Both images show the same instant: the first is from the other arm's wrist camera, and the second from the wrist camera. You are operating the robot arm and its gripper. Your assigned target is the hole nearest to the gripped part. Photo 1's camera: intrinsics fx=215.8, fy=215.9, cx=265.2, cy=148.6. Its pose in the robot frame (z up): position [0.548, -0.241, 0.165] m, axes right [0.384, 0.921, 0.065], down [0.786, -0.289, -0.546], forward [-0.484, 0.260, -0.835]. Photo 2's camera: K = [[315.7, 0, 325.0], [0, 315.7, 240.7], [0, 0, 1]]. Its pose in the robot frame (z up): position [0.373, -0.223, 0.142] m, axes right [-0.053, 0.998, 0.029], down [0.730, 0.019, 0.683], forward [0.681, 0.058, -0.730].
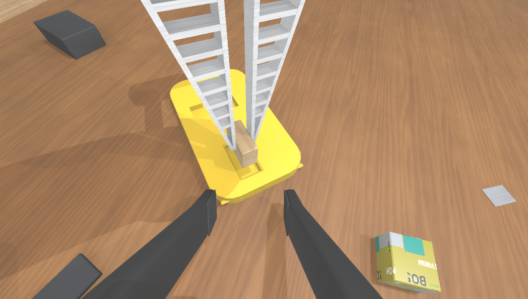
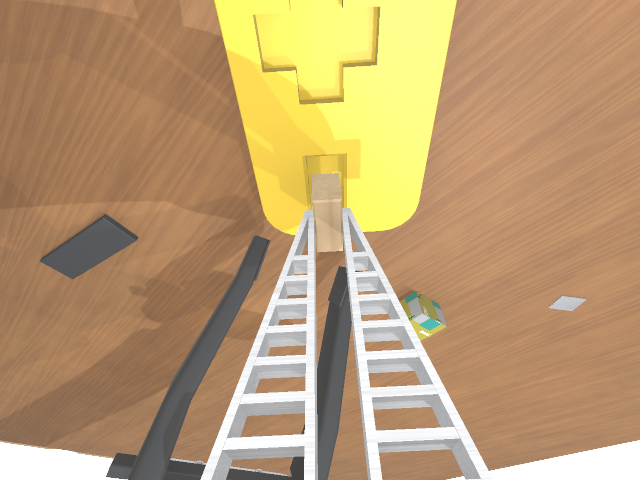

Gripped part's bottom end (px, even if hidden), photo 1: (242, 151)
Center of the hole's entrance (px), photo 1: (242, 157)
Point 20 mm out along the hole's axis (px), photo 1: (241, 143)
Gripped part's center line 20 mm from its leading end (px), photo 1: (241, 136)
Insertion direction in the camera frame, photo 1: [-0.06, 0.55, 0.84]
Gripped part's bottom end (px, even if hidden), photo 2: (327, 199)
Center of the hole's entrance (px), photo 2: (326, 189)
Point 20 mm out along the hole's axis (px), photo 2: (327, 214)
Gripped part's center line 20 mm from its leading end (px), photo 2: (328, 227)
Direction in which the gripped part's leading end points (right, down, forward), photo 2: [-0.03, -0.68, 0.73]
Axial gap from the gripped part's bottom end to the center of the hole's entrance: 8.8 mm
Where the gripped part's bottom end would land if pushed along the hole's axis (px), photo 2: (326, 189)
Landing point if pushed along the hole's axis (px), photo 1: (242, 157)

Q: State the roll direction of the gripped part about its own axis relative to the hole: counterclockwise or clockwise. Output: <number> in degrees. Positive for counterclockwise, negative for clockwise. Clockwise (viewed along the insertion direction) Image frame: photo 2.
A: 0

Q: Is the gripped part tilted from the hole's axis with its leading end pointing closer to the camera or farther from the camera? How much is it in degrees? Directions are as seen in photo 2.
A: 0°

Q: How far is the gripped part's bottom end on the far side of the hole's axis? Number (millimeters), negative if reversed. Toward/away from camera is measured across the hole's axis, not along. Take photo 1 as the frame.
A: 0.0
